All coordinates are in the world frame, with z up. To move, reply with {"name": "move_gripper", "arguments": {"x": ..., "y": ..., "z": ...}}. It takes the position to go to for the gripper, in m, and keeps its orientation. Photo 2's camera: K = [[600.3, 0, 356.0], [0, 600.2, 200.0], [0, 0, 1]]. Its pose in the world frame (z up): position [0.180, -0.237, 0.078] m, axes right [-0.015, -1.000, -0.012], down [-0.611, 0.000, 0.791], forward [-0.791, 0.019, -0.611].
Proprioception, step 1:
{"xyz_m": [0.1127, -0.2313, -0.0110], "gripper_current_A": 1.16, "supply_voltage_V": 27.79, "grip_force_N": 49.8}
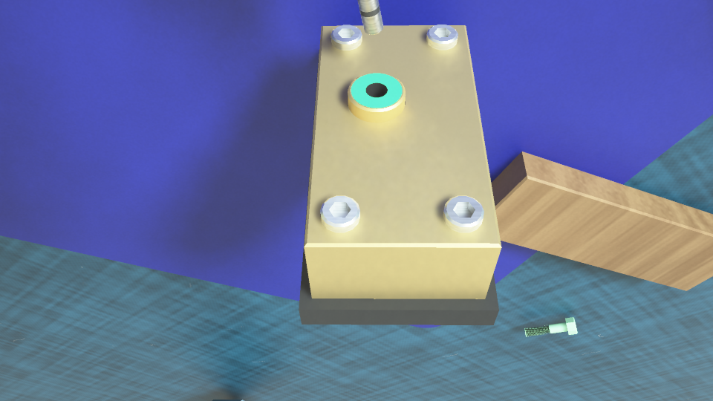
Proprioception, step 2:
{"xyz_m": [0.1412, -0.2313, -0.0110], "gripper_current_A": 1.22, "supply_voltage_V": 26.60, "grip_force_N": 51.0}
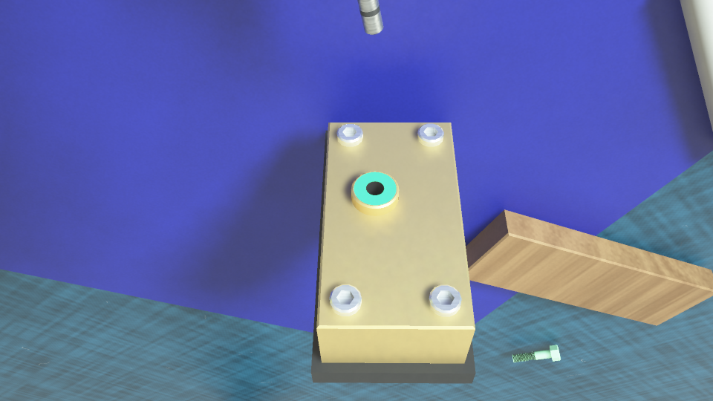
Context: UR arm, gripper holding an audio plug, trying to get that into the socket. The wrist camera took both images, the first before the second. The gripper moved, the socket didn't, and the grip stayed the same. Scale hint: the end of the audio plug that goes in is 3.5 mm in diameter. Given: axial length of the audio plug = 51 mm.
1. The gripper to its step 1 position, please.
{"name": "move_gripper", "arguments": {"x": 0.1127, "y": -0.2313, "z": -0.0110}}
